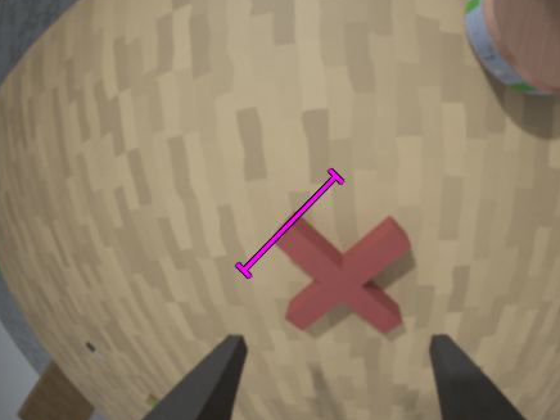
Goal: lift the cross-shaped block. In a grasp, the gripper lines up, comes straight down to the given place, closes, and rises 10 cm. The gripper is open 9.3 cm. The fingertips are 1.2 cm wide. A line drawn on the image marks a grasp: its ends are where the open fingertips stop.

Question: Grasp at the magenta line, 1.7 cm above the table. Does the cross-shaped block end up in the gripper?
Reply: Yes
